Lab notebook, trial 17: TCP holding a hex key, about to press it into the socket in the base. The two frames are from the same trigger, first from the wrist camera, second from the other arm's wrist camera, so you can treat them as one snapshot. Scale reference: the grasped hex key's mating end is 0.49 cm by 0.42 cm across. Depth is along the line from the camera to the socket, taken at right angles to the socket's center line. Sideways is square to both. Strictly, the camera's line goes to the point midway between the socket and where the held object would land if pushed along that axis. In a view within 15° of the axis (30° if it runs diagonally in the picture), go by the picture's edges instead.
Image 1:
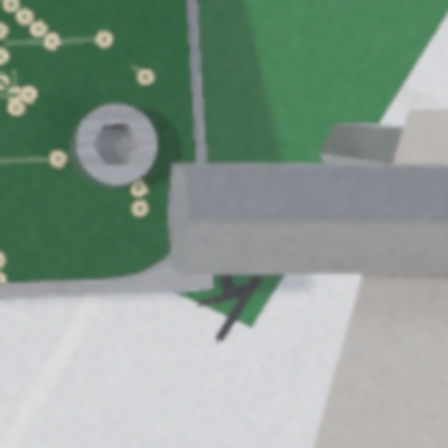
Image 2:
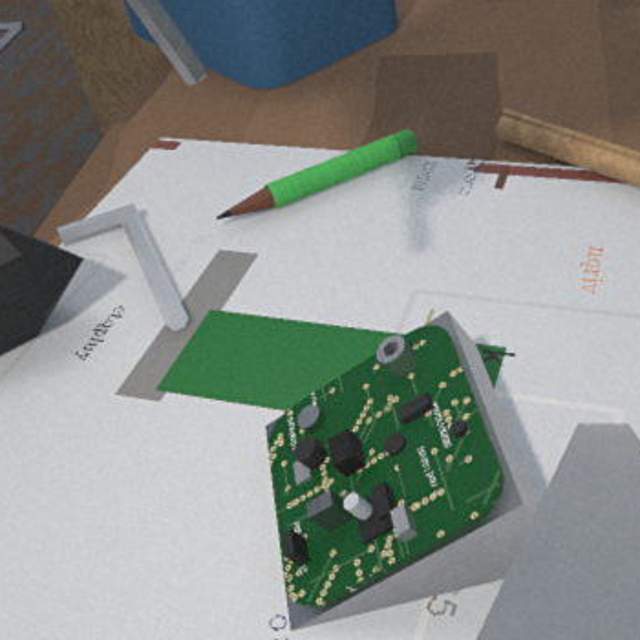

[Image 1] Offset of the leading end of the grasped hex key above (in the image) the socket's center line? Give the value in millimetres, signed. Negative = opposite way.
-8

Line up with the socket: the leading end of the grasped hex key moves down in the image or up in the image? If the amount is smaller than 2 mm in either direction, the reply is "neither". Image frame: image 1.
Up

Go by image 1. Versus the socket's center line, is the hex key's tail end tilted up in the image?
No

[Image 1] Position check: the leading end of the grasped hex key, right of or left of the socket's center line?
Right

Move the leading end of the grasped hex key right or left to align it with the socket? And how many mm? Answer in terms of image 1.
Left, 6 mm
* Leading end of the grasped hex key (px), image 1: [351, 152]
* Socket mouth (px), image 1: [116, 144]
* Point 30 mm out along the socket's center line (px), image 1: [157, 115]
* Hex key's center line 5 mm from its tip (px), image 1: [369, 155]
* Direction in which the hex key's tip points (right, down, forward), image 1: [-0.01, -0.01, 1.00]
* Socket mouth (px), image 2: [390, 348]
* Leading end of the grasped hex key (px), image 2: [197, 78]
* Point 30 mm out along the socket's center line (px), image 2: [321, 278]
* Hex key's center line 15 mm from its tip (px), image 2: [147, 7]
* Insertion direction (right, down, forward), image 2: [0.52, 0.50, 0.69]
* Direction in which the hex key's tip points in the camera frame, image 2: [0.41, 0.56, 0.72]
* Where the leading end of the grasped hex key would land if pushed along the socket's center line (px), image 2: [411, 317]
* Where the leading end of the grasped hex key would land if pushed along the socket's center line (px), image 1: [175, 217]

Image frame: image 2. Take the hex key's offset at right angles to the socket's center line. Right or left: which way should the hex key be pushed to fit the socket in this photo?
It should be pushed to the left.

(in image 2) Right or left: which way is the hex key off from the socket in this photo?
It's off to the right.
